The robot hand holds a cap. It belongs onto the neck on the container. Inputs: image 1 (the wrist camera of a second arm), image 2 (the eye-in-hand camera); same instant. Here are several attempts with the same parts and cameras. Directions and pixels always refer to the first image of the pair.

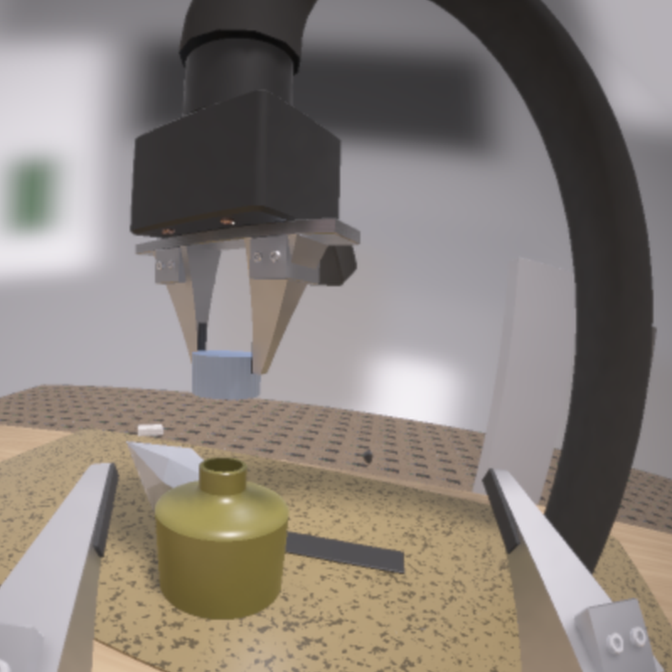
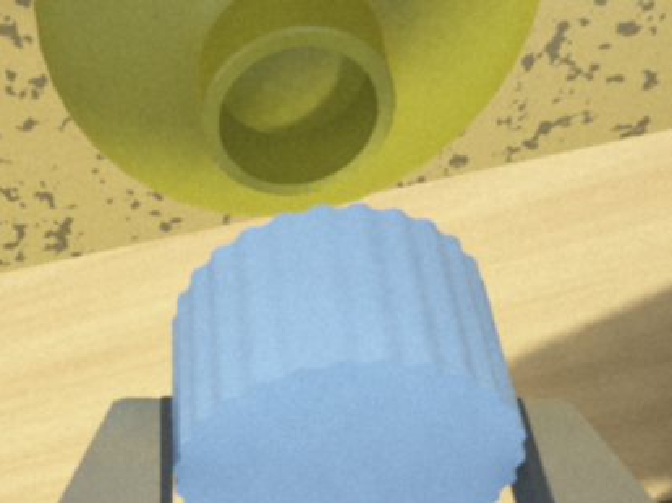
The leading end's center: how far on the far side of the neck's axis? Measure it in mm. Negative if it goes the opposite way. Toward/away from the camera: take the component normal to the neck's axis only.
+0.5
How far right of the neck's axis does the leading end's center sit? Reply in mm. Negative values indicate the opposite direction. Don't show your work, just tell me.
+0.5
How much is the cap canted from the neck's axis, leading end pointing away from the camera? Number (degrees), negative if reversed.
0
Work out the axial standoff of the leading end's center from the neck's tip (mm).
35.1 mm

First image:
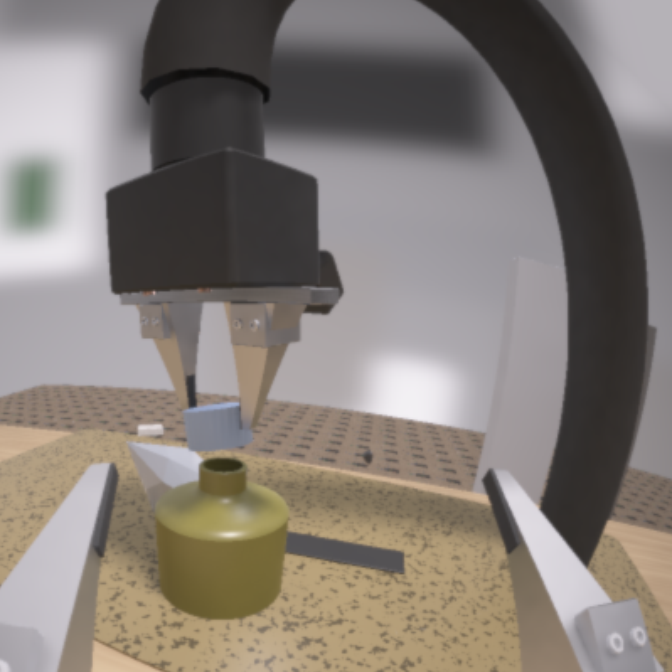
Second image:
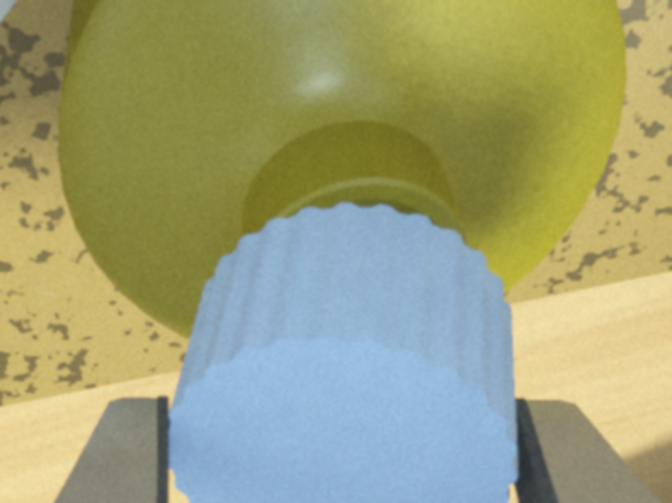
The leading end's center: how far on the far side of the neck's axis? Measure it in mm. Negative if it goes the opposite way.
+1.4
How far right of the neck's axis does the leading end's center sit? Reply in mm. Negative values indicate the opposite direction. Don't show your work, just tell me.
-1.4
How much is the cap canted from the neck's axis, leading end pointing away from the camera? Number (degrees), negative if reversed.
-8
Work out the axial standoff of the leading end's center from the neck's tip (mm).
9.8 mm

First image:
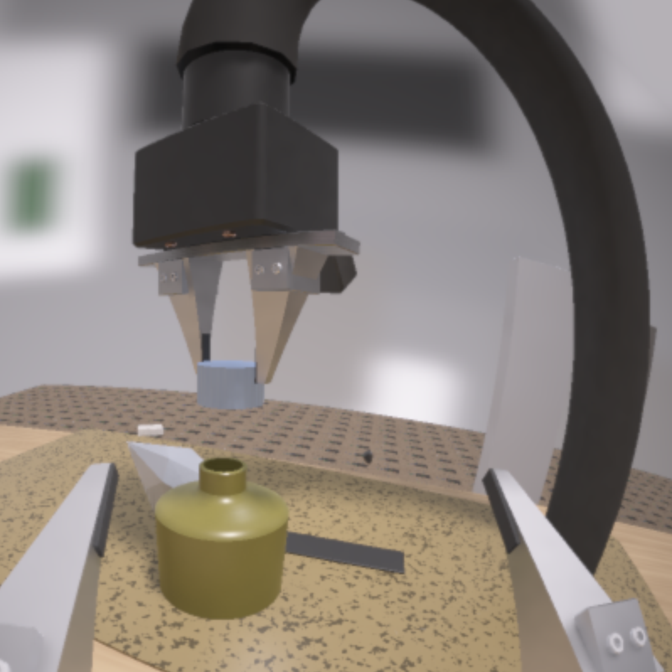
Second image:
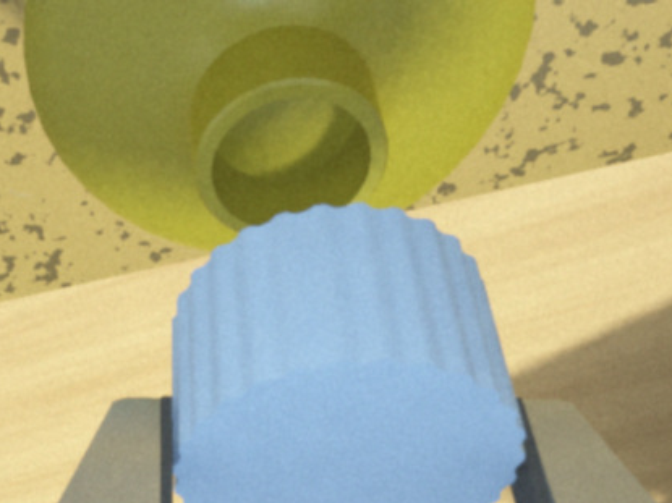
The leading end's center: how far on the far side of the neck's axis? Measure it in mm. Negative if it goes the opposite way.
+2.6
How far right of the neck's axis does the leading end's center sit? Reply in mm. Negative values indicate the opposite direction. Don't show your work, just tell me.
+2.6
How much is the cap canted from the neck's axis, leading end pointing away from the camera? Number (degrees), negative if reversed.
-1
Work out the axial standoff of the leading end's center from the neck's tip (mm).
30.2 mm

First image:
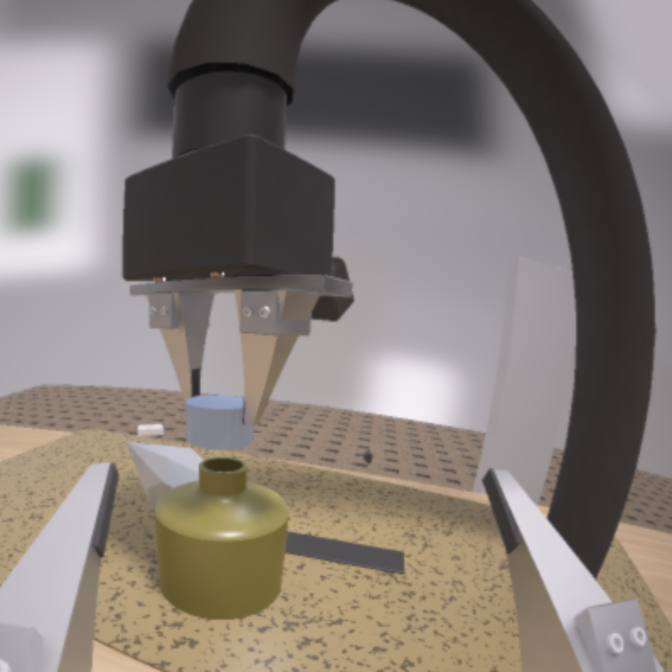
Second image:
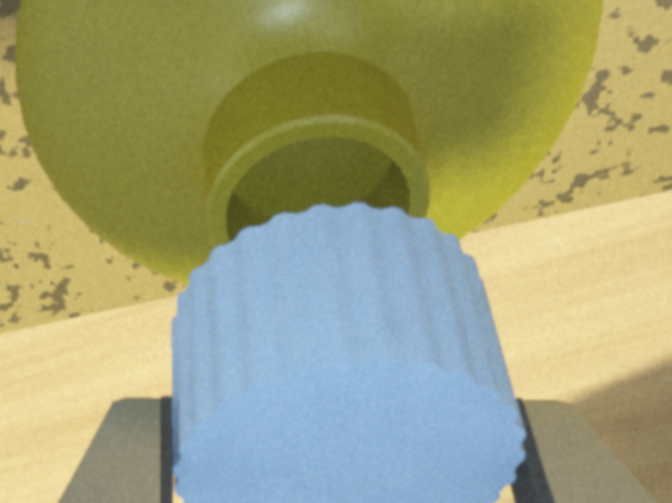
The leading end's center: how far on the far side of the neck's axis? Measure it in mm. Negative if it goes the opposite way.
-2.3
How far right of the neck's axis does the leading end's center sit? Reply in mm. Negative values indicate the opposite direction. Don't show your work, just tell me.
-2.1
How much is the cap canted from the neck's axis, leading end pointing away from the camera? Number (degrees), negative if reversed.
0
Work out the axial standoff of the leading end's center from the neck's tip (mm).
13.3 mm
